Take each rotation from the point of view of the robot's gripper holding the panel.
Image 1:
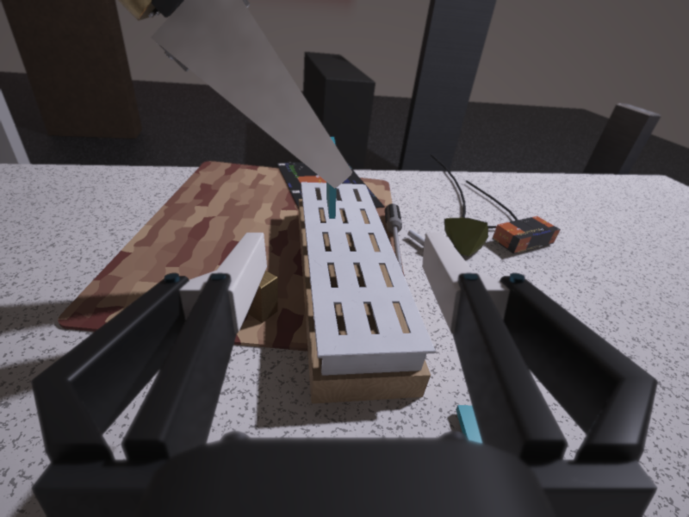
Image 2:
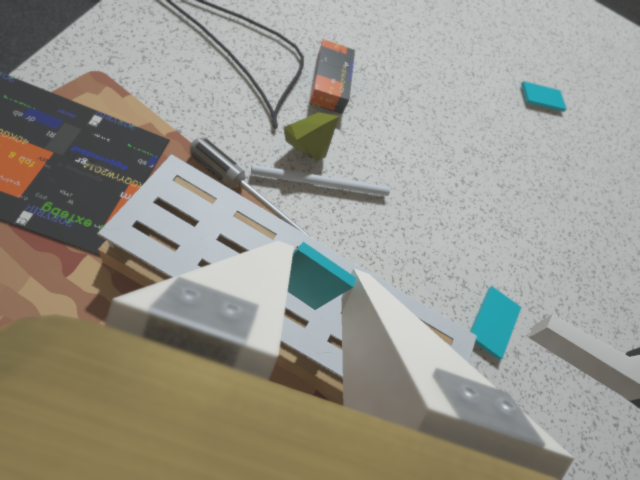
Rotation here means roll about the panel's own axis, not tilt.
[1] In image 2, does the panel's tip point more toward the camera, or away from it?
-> Away
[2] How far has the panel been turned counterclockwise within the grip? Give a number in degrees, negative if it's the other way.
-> -12
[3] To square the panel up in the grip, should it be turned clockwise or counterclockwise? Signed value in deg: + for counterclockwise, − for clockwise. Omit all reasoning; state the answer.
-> 12
